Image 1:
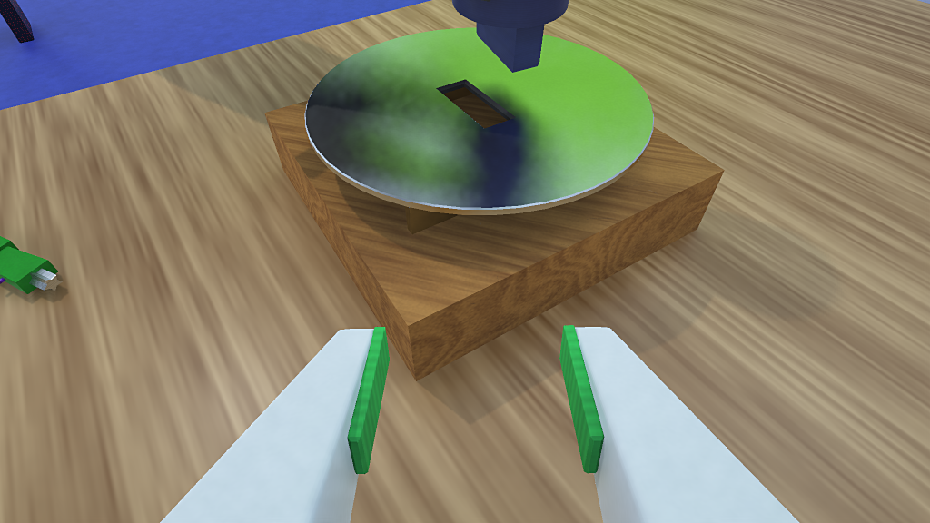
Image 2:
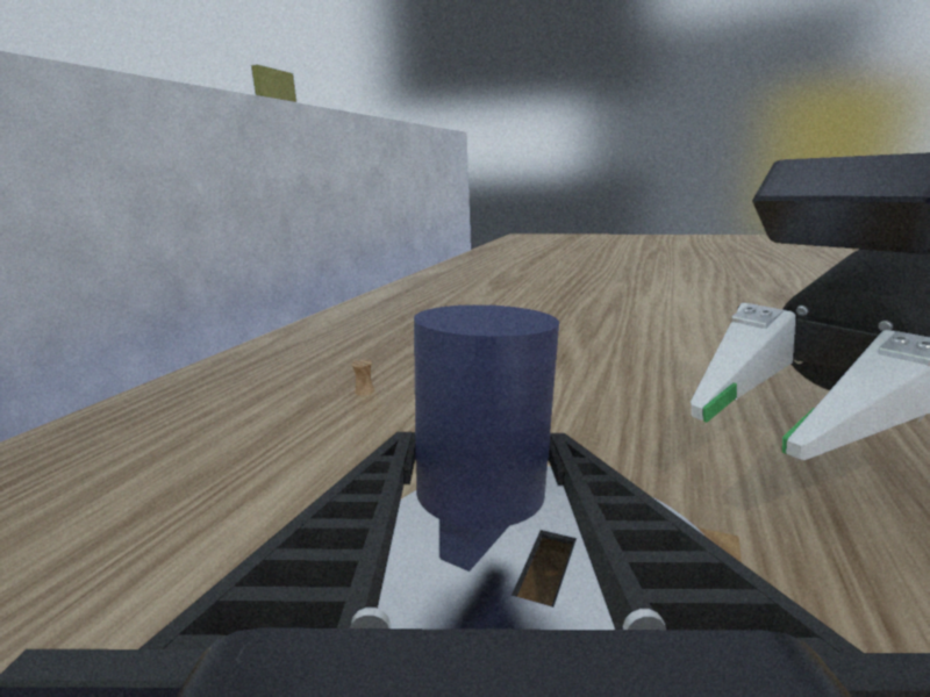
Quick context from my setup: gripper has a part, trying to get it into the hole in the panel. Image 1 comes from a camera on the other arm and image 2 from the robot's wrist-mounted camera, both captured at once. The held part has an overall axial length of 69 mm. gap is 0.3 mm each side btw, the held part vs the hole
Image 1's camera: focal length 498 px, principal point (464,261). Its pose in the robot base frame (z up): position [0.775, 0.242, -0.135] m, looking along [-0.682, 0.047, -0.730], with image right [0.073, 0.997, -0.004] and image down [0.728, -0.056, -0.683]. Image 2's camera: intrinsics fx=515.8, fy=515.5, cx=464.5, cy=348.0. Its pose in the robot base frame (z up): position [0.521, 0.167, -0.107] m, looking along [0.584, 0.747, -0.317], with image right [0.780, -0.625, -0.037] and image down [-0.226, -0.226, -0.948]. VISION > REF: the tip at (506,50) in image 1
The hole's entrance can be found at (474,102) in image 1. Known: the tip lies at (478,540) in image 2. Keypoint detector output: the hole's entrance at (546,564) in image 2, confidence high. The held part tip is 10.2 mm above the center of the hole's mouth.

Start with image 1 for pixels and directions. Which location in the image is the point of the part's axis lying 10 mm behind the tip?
(508,22)
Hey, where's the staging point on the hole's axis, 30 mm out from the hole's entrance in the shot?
(475,10)
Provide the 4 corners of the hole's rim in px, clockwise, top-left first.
(439,88), (464,81), (511,117), (485,126)
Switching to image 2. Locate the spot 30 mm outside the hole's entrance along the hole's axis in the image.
(547,480)
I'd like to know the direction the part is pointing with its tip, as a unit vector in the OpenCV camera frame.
[-0.02, 0.96, 0.27]
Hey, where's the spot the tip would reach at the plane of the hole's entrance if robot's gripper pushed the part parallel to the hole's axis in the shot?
(479,567)
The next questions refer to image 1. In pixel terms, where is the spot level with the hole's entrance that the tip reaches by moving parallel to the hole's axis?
(504,78)
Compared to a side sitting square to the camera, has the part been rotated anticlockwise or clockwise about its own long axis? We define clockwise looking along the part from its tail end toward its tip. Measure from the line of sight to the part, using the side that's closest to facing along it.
Anticlockwise
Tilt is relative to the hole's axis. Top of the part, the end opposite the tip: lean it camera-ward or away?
Away
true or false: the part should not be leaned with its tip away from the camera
true
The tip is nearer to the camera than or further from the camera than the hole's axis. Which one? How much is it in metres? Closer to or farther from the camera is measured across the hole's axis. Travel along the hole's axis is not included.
0.0179 m further
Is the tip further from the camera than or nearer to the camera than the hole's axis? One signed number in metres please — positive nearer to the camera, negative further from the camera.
-0.0179
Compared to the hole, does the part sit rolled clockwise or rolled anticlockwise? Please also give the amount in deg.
7.7° clockwise
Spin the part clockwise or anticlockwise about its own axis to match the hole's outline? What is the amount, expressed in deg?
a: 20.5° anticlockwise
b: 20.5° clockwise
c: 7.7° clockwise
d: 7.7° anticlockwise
d
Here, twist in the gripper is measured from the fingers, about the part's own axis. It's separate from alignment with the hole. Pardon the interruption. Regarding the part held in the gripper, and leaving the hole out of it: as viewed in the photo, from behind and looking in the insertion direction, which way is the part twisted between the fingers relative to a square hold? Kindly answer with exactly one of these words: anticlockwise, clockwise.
clockwise
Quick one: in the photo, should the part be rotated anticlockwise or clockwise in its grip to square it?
It should be rotated anticlockwise in its grip.
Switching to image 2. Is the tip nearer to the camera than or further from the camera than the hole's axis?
Nearer
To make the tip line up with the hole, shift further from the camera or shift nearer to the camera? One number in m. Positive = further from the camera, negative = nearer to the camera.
0.0021
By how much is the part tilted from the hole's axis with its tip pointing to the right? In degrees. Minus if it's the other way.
-3.1
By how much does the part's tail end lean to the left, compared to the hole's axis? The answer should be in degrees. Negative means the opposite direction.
-3.1
